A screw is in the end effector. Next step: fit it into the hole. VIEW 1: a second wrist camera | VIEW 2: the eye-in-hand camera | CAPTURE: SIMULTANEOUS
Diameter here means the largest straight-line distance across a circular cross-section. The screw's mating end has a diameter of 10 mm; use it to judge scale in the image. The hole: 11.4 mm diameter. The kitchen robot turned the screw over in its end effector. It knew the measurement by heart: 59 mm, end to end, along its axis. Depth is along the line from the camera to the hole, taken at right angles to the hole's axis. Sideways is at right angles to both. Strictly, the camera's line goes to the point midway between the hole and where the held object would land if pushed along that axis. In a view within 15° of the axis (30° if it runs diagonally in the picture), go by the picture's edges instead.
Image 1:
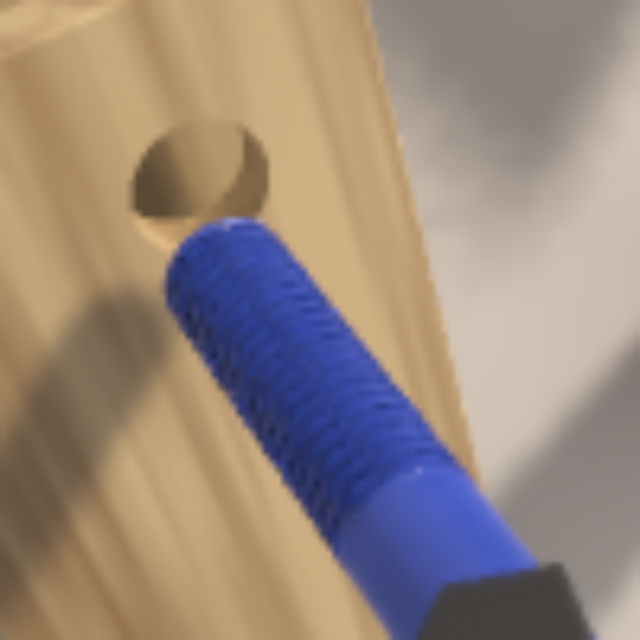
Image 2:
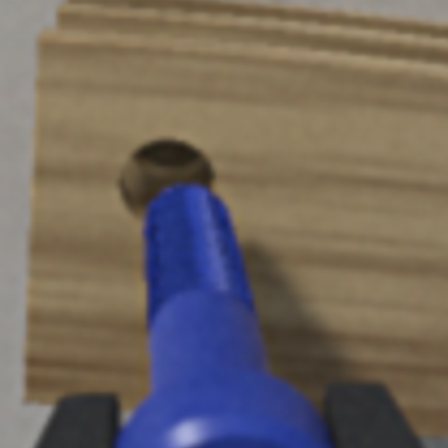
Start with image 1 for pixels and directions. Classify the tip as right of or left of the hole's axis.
left

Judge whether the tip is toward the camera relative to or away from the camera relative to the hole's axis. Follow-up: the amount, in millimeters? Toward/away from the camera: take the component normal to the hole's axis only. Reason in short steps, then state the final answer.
Image 1: tip at (223, 273), hole at (201, 188)
Image 2: tip at (187, 224), hole at (167, 184)
Let g be the gap along the axis, d the offset away from image 1's camera, and s the offset to the right in image 1
s ≈ -2.5 mm
In image 1 it looks 5.7 mm out along the axis: 0.55 g + 0.83 d + 0.02 s = 5.7
In image 2 it looks 2.4 mm across the axis (right is positive): 0.98 d - 0.21 s = 2.4
Solving: g = 7.6 mm, d = 1.9 mm
Final answer: 1.9 mm away

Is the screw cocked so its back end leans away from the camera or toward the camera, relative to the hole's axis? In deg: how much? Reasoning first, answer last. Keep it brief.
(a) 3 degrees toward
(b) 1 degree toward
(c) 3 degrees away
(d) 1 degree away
If it were straight, the screw would be seen about 36° from end-on
It's seen about 39° from end-on
Its back end leans 39 - 36 = 3° away from the camera, so its tip points toward the camera
Final answer: c
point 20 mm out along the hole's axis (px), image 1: (304, 321)
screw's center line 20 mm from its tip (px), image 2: (197, 294)
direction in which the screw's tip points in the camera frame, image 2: [0.03, -0.42, 0.91]
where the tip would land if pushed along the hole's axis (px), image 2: (187, 202)
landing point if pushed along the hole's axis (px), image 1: (188, 225)

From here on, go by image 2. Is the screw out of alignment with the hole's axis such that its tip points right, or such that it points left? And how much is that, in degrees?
3 degrees left

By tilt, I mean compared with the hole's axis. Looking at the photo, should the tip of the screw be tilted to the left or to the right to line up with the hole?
To the right.
